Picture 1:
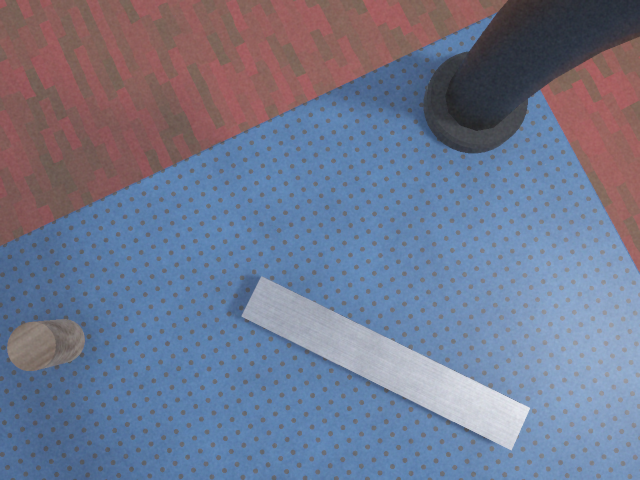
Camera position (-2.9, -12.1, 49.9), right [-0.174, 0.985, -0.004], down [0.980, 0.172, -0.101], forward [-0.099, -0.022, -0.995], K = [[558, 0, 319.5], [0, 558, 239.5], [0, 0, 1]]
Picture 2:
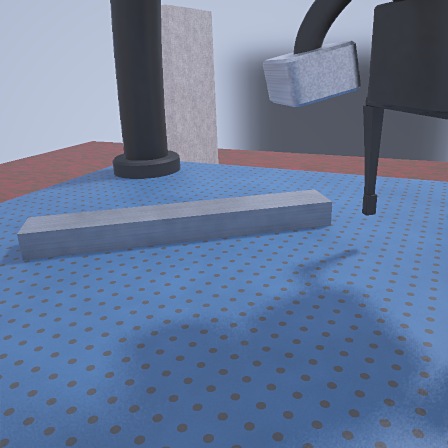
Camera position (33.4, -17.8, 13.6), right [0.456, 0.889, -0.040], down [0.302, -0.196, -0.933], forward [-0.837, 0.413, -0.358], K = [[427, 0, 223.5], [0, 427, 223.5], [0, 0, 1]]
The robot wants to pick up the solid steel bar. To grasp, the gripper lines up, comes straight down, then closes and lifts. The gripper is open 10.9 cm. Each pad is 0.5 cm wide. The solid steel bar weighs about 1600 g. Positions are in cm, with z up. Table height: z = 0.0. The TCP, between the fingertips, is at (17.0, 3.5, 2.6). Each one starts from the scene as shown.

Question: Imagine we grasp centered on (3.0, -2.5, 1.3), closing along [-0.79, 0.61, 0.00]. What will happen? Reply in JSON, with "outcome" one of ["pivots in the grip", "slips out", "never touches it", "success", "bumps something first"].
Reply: {"outcome": "pivots in the grip"}

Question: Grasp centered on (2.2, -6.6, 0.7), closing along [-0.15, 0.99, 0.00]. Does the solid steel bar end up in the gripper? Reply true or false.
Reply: false
